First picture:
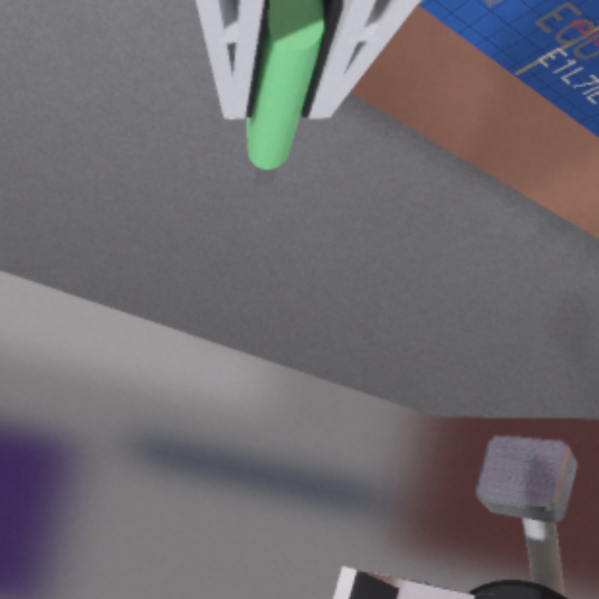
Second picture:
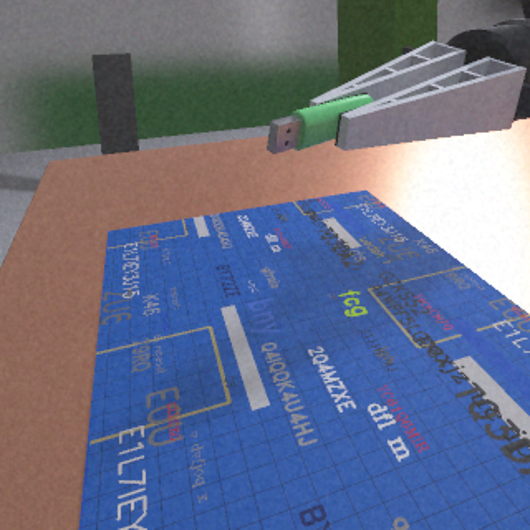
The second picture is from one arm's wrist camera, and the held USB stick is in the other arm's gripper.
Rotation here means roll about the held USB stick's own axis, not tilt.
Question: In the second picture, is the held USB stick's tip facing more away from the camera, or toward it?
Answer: toward

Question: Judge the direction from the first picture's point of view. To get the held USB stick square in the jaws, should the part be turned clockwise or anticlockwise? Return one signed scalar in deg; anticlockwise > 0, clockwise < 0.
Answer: -4

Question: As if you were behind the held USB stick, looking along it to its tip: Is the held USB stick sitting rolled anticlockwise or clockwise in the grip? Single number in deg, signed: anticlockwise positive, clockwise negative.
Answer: 4
